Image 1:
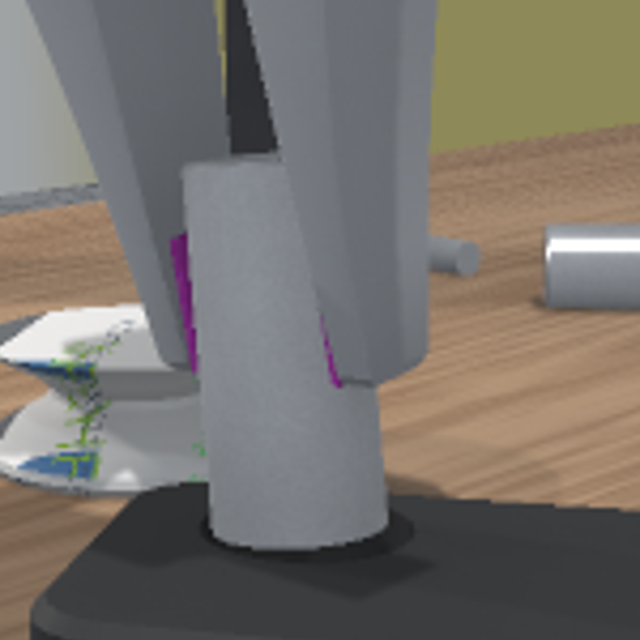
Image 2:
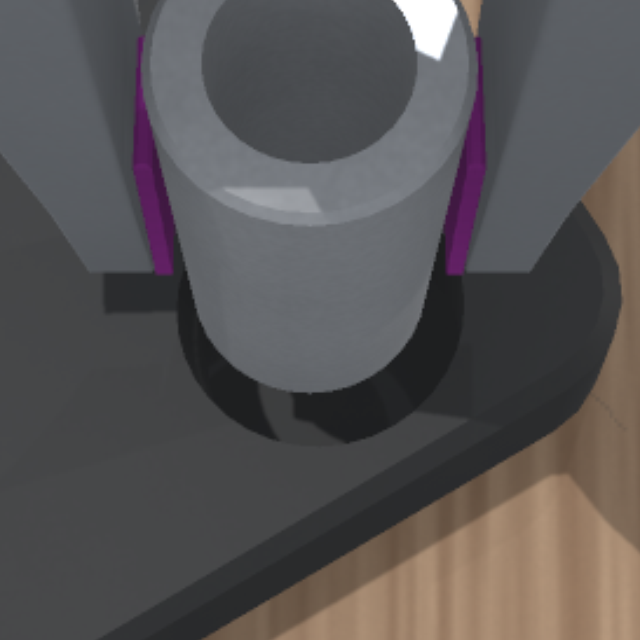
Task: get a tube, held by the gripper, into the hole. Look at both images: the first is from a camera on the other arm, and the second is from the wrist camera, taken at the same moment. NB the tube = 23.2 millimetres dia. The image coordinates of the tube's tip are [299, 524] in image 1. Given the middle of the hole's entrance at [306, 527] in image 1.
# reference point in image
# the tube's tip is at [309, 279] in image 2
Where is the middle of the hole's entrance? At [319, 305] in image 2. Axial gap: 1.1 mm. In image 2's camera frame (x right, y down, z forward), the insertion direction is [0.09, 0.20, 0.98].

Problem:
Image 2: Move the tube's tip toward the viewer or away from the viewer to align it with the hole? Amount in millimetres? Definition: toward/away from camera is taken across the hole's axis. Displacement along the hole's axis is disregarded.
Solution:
2.5 mm toward
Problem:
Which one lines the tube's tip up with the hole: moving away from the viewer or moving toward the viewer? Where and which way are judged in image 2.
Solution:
Toward
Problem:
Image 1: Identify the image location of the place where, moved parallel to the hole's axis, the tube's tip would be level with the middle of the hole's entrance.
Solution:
[299, 533]
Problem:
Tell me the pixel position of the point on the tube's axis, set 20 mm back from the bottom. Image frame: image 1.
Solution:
[287, 375]
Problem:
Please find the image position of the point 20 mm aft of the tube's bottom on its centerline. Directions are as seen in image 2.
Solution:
[309, 209]
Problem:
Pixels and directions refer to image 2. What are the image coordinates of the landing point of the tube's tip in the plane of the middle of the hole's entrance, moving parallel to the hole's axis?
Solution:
[310, 283]
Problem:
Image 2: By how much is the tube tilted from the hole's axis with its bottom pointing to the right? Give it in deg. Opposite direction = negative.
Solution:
-5
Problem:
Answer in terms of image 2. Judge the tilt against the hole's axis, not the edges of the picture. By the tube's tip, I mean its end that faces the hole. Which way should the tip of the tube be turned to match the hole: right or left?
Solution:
Right
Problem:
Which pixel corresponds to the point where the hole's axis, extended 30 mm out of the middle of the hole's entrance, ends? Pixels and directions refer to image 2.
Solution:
[289, 199]
